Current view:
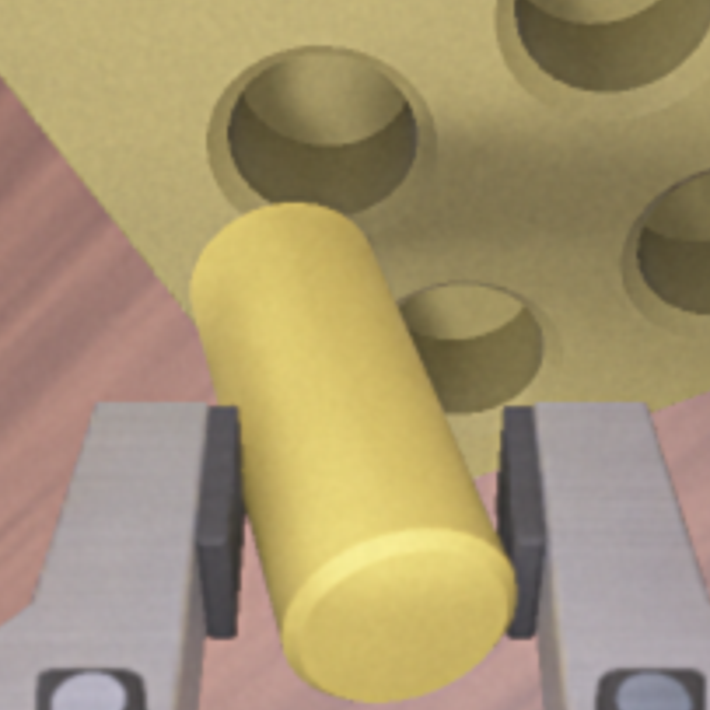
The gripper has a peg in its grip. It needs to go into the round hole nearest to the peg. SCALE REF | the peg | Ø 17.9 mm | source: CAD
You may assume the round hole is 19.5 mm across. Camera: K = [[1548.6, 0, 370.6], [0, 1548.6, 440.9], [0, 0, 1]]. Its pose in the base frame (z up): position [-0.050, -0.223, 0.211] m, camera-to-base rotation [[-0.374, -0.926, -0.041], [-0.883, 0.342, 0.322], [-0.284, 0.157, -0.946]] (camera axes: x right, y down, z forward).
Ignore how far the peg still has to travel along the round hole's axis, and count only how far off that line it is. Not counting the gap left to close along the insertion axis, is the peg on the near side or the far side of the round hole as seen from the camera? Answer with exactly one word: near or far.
far

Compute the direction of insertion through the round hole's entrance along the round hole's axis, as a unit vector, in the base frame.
[0.61, 0.00, -0.80]

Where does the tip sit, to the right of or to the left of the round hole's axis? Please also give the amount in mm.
Left, 3.2 mm

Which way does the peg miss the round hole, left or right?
left

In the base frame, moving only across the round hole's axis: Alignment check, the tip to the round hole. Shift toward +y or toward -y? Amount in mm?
-y, 4.7 mm

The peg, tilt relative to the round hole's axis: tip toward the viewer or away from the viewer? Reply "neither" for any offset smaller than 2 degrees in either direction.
Away

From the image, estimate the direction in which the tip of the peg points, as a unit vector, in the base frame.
[0.64, 0.23, -0.73]
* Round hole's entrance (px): (322, 149)
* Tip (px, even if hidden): (282, 278)
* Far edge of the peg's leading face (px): (280, 345)
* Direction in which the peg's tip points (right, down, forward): [-0.24, -0.63, 0.74]
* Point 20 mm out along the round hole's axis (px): (317, 268)
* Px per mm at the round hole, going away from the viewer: 8.4
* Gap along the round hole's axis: 16.9 mm
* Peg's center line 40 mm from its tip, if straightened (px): (260, 597)
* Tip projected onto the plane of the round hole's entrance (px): (289, 179)
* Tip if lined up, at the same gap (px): (318, 248)
